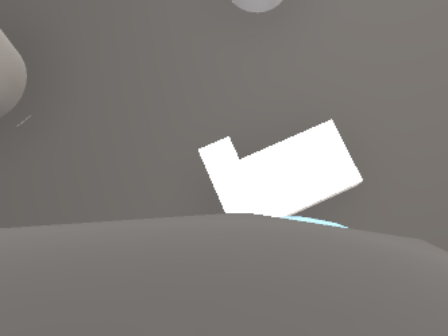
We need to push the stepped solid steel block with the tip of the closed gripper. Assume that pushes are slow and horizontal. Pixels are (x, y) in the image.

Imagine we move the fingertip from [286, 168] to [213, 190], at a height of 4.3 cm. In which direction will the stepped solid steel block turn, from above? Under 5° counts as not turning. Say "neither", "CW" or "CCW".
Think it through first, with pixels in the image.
In the image, it goes mostly left.
The center of mass is at [267, 183]. Projected to the push's height, it's at [267, 175].
The push's line passes through the center of mass.
Pushing left, through the center of mass, slides it with almost no turn.
Answer: neither
